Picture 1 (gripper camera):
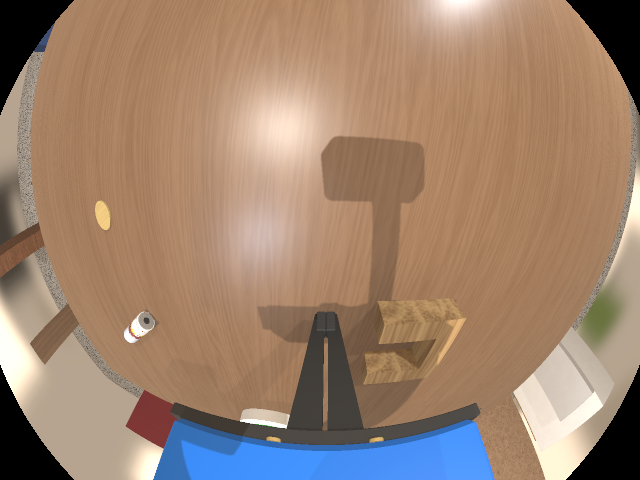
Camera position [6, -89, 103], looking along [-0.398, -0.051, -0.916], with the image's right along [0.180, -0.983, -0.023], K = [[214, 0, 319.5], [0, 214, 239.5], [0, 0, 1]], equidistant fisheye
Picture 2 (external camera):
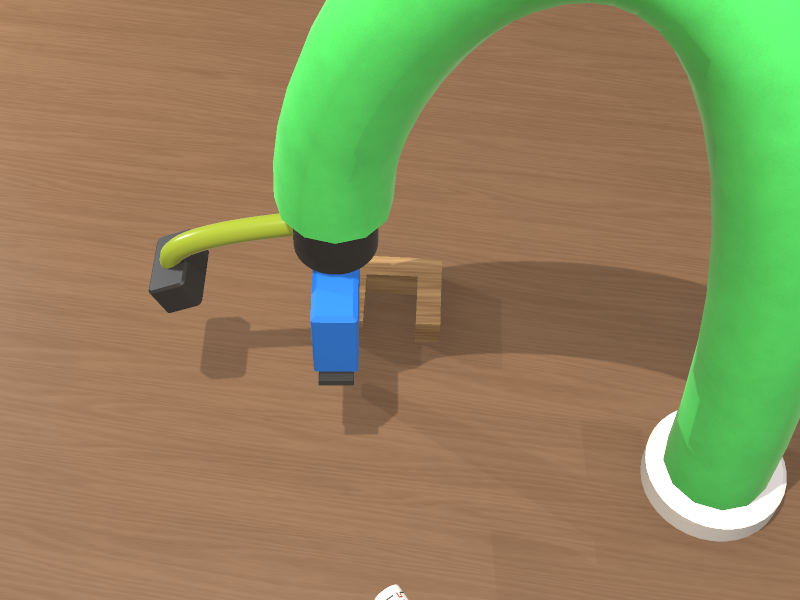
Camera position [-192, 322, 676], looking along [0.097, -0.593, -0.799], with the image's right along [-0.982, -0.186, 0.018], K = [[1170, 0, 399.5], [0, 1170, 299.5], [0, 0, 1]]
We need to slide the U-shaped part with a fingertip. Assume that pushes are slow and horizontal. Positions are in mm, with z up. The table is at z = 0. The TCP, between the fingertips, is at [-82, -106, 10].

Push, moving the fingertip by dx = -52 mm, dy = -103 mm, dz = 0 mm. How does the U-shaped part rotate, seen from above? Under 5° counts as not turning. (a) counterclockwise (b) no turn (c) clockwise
a

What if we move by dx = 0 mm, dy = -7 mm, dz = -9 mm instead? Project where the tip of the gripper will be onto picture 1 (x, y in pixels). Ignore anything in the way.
[337, 306]

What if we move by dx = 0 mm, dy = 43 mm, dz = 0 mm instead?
[254, 302]

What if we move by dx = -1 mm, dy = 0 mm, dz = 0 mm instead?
[325, 316]
